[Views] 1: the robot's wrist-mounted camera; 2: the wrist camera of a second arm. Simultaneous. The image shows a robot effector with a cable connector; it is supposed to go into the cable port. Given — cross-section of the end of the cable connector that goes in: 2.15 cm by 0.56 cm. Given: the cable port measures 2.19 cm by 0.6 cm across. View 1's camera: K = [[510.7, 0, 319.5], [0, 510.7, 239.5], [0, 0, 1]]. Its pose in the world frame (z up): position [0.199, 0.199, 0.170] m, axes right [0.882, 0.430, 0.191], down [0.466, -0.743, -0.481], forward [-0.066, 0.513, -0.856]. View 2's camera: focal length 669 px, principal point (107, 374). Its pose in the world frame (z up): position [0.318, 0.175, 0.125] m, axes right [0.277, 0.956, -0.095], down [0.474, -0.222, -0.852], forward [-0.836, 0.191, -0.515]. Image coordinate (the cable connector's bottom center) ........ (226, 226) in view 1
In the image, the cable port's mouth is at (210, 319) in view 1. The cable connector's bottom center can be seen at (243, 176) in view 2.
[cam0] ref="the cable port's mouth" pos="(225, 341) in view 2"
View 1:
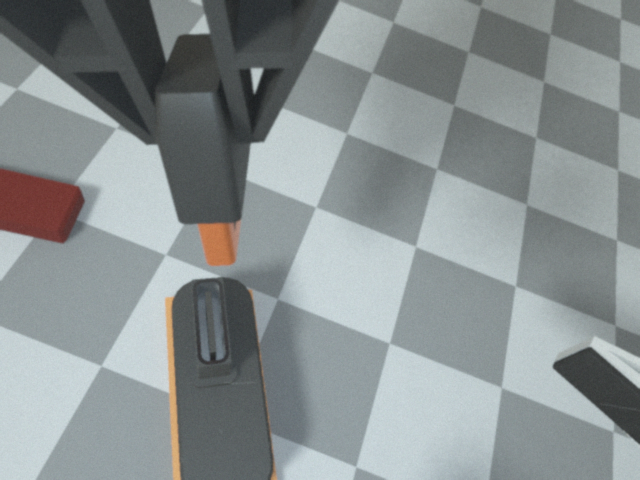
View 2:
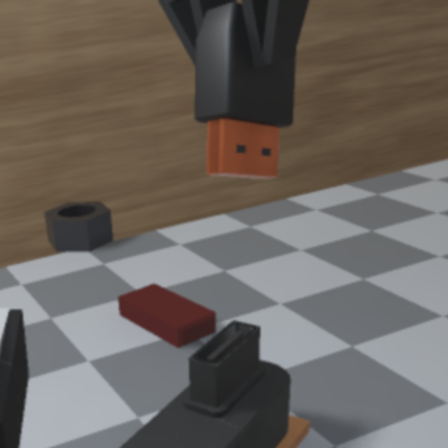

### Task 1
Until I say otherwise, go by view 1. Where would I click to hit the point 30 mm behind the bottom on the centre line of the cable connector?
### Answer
(200, 87)
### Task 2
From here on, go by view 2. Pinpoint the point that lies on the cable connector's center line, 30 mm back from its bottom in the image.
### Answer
(247, 37)
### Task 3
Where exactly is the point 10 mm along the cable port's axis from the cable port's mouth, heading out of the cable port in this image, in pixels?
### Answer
(225, 308)
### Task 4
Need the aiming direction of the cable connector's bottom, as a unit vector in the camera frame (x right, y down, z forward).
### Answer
[0.01, 0.98, 0.20]
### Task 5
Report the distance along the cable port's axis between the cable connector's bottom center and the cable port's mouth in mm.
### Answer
43.3 mm
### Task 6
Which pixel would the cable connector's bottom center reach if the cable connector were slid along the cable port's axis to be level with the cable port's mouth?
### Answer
(241, 339)
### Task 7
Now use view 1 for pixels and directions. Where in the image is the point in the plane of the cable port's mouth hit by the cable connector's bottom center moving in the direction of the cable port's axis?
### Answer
(221, 307)
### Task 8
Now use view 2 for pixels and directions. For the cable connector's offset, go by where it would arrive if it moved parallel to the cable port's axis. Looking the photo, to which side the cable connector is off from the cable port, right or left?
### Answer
Right
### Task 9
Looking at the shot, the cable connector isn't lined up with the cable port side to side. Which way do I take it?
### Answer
Left
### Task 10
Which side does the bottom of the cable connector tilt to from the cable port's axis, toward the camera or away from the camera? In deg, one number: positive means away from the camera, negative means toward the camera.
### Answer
-20
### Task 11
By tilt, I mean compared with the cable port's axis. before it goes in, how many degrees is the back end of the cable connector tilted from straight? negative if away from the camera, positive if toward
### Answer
-20°
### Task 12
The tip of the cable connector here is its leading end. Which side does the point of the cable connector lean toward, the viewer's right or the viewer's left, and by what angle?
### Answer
The viewer's left, 2°
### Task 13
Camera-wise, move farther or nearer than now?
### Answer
Nearer
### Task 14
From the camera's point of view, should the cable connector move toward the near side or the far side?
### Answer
Toward the near side.
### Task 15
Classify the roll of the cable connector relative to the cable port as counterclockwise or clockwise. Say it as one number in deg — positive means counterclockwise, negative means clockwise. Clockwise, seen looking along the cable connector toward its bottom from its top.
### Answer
-11
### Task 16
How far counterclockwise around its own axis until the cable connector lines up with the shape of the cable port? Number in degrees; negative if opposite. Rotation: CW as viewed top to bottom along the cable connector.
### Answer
11
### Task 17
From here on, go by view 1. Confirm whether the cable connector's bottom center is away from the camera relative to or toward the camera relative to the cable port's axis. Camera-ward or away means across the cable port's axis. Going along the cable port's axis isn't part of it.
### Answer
away
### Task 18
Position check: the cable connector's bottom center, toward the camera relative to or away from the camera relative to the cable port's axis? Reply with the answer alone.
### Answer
away
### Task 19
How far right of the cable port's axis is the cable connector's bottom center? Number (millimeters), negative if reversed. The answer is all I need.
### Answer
2.6
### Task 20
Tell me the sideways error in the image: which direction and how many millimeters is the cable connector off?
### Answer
Right, 2.6 mm
